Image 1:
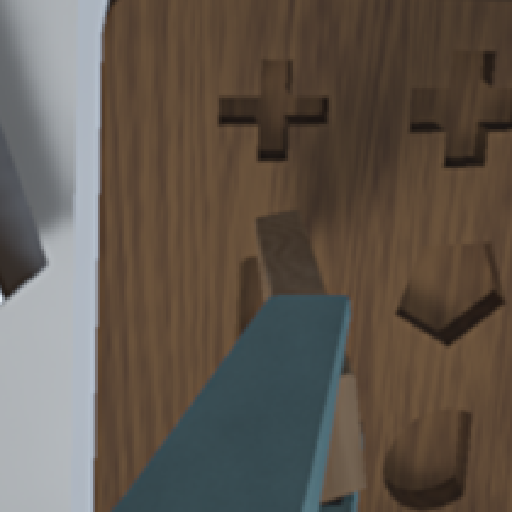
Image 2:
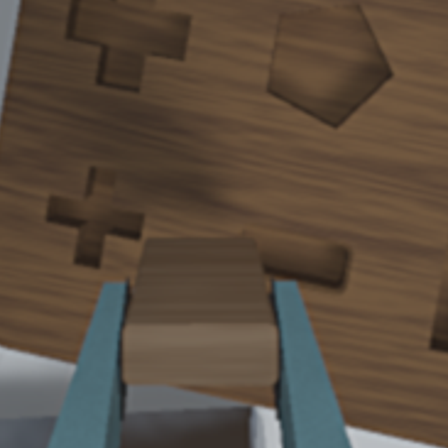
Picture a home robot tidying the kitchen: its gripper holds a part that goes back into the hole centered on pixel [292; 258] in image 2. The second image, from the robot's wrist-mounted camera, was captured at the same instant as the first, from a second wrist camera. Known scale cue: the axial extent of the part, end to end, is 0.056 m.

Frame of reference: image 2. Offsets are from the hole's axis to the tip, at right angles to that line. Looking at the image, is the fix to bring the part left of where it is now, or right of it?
The fix is to bring it right.
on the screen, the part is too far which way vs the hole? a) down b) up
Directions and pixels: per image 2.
b
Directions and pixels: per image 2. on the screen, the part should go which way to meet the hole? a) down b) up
a
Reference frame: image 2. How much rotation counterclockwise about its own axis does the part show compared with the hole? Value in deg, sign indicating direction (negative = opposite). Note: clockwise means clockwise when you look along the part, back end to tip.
9.9
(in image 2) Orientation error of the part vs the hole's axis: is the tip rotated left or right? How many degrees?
7.7° left
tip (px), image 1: (283, 262)
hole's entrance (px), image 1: (264, 308)
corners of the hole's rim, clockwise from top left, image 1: (243, 259), (290, 256), (284, 354), (239, 359)
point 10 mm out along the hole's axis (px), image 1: (270, 327)
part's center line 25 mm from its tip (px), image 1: (301, 330)
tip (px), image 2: (200, 259)
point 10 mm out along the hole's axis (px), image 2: (290, 269)
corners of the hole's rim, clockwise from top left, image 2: (243, 226), (349, 247), (341, 291), (235, 269)
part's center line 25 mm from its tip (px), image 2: (200, 294)
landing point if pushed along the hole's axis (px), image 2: (210, 239)
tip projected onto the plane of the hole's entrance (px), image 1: (271, 229)
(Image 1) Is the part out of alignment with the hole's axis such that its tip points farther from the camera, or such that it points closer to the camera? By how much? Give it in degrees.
7.5° closer
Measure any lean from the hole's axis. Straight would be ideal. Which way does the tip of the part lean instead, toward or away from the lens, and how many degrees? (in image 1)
Toward the lens, 7.5°
